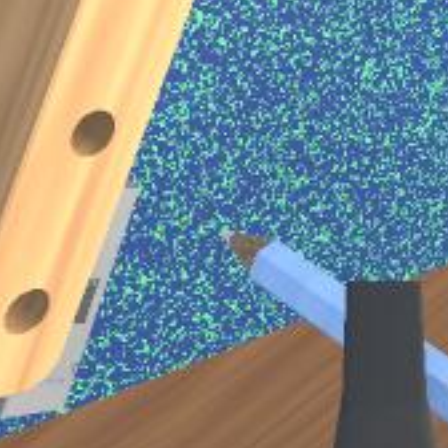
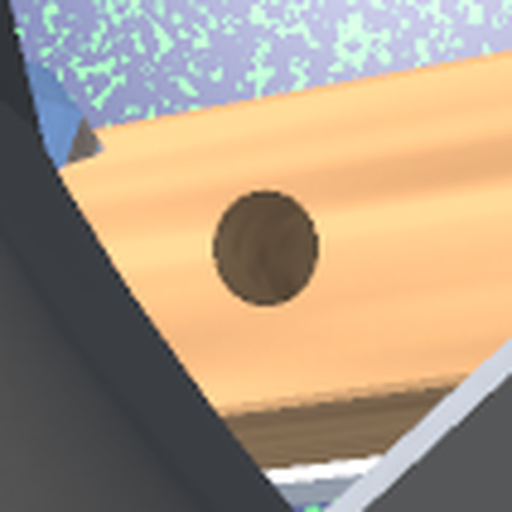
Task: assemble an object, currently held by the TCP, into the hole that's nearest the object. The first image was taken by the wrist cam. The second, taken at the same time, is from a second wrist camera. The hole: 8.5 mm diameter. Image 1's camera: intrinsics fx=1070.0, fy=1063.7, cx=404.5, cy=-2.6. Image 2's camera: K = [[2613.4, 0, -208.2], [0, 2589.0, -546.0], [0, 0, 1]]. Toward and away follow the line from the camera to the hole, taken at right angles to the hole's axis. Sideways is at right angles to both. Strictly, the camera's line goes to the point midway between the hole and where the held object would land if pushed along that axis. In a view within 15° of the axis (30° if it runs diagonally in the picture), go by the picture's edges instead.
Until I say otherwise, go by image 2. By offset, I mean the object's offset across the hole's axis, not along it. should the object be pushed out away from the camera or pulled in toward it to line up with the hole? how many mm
pushed out away from the camera, 0.6 mm
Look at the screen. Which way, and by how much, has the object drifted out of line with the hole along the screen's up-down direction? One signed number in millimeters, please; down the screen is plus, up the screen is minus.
-2.8 mm
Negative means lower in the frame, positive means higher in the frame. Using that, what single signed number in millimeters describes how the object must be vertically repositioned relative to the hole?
-2.8 mm
